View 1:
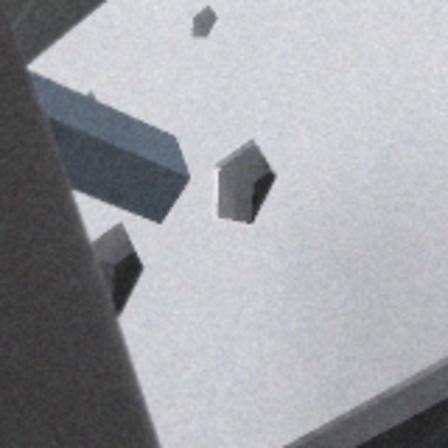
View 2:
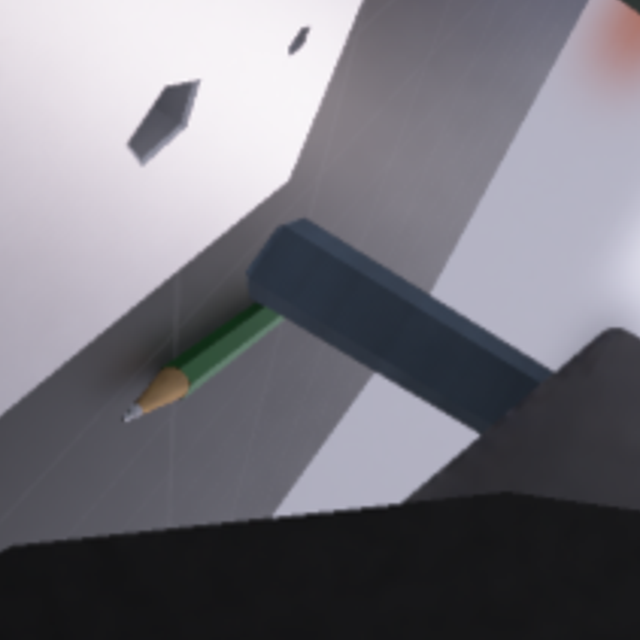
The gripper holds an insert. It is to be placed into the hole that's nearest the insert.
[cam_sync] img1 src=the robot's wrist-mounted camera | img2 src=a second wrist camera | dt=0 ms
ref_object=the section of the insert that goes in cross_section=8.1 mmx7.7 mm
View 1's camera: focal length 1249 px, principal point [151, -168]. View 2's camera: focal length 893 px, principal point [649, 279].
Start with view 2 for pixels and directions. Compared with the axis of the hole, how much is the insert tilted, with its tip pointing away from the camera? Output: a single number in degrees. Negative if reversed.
0

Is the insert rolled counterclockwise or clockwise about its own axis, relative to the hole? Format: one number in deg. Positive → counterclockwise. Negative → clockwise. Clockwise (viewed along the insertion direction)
-9

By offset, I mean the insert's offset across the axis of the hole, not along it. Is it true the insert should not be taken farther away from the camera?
No

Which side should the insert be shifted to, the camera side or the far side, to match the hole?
The far side, 2.7 mm.

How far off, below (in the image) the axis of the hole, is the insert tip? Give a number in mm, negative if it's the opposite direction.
+4.7
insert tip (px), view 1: [162, 182]
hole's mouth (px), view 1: [240, 184]
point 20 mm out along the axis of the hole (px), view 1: [96, 121]
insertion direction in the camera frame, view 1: [0.71, 0.45, 0.54]
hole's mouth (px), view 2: [165, 121]
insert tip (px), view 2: [269, 252]
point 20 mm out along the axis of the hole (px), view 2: [368, 249]
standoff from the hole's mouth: 13.8 mm
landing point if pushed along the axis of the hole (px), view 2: [119, 159]
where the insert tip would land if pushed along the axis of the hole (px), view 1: [262, 223]
